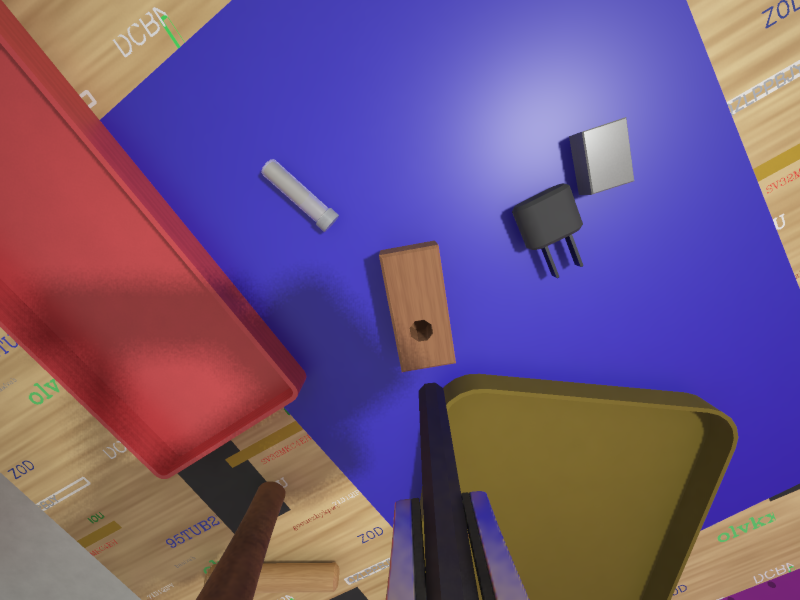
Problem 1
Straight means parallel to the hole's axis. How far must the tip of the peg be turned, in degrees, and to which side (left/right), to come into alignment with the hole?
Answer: 2.2 degrees, left
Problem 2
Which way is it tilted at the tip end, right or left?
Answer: right
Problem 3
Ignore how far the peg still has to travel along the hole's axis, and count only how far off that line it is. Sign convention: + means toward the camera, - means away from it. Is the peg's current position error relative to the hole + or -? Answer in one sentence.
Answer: The error is -.
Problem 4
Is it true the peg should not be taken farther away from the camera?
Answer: Yes
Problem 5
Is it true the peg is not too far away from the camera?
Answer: No
